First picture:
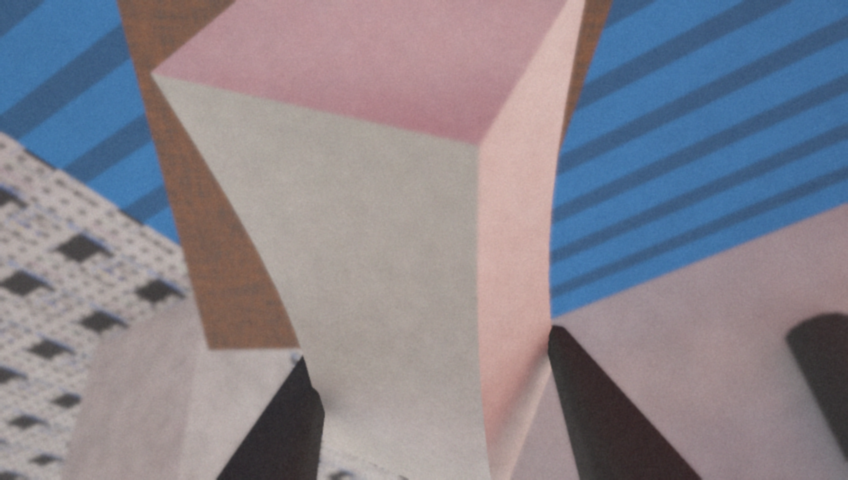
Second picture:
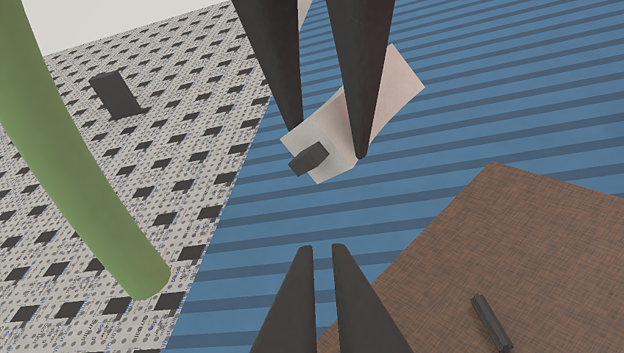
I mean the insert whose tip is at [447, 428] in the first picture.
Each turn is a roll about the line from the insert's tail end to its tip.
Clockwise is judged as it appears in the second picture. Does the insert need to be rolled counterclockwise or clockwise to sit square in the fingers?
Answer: clockwise
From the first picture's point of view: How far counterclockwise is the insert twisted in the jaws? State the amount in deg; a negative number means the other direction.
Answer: -27
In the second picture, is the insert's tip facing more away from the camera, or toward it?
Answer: toward
